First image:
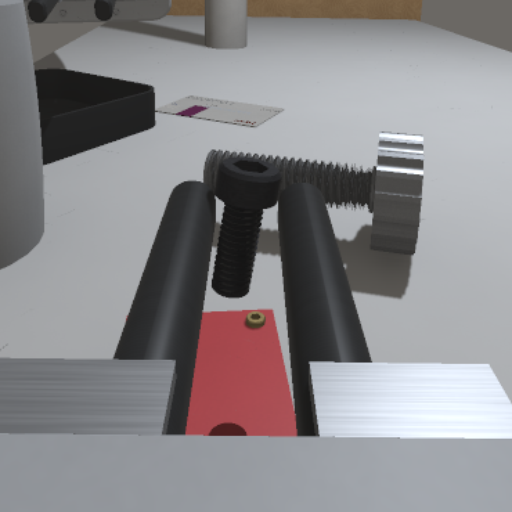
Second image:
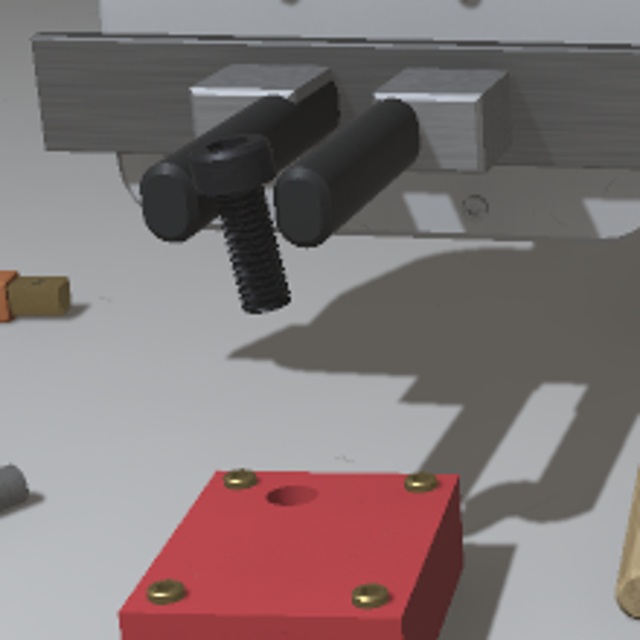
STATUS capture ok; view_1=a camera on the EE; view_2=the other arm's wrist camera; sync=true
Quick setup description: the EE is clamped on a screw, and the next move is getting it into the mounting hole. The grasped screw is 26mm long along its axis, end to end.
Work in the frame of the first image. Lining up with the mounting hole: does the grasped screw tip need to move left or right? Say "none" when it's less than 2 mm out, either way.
none

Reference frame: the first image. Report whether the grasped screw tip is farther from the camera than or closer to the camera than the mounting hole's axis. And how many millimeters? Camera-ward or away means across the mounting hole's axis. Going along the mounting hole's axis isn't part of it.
farther, 3 mm

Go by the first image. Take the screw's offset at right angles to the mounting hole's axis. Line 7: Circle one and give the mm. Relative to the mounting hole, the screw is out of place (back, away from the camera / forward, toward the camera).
Back, away from the camera, 3 mm

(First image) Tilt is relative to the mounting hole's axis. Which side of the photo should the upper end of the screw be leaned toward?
The left.

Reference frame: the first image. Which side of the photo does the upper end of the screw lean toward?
The right.

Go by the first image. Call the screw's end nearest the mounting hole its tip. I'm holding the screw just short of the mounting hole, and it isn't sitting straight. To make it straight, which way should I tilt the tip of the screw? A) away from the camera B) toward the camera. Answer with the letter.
A

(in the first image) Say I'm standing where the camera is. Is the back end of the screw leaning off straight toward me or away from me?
Away
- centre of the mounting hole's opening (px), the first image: (227, 438)
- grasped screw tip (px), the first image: (230, 288)
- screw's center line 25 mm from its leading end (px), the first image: (250, 170)
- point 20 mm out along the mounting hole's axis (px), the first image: (228, 357)
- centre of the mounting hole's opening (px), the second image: (292, 495)
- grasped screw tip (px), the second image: (267, 305)
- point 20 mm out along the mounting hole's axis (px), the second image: (282, 380)
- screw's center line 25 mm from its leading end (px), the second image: (228, 149)
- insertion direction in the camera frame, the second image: [0.01, 0.92, 0.39]
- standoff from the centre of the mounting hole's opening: 34 mm
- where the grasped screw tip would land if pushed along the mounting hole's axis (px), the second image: (284, 503)
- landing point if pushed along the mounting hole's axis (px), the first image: (228, 425)
